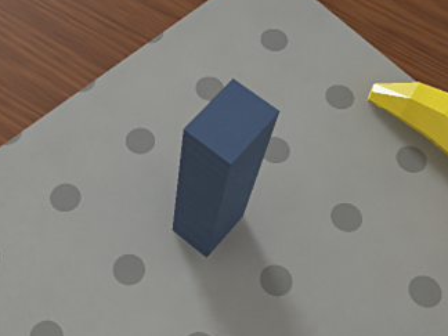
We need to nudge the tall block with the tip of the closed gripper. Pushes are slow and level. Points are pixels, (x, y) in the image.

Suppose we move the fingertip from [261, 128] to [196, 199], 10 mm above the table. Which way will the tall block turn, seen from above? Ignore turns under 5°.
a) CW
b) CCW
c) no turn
b
